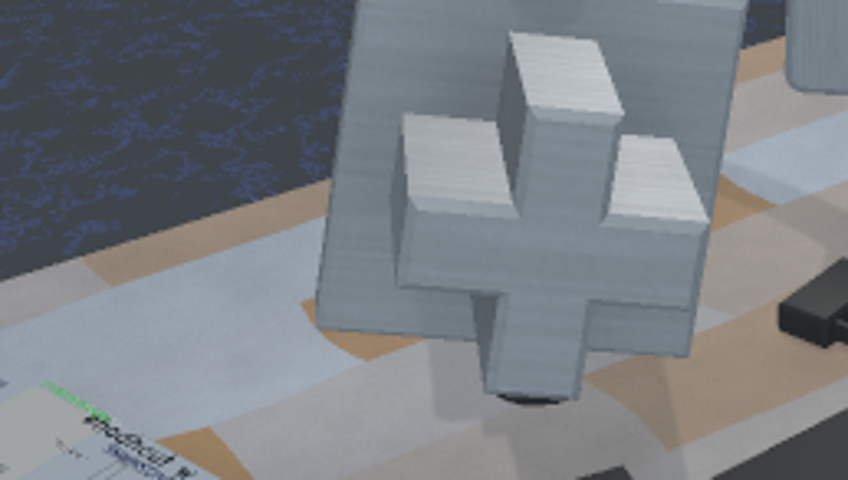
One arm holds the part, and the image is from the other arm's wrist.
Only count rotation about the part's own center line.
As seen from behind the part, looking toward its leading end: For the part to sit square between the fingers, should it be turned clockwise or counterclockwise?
clockwise
